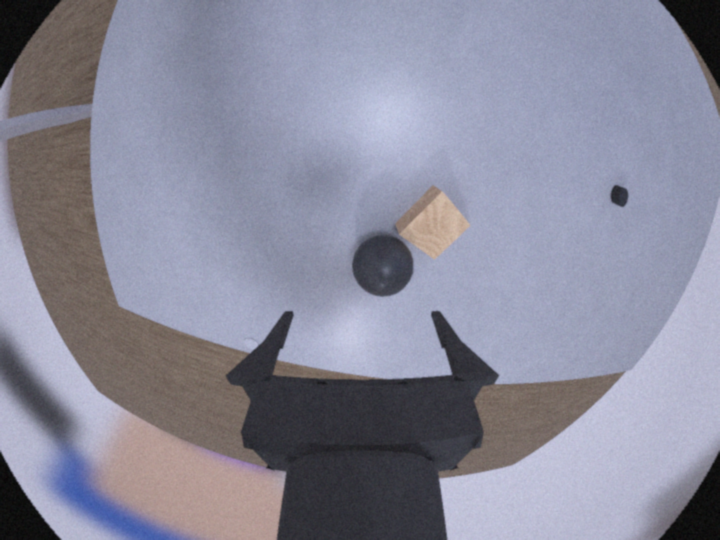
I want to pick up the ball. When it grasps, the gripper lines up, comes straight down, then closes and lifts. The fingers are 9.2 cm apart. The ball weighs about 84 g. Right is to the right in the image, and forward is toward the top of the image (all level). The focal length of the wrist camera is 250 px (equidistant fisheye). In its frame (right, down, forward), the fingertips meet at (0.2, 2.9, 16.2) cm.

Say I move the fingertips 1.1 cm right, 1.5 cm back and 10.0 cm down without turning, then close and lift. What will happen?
It's held firmly, and lifts cleanly.
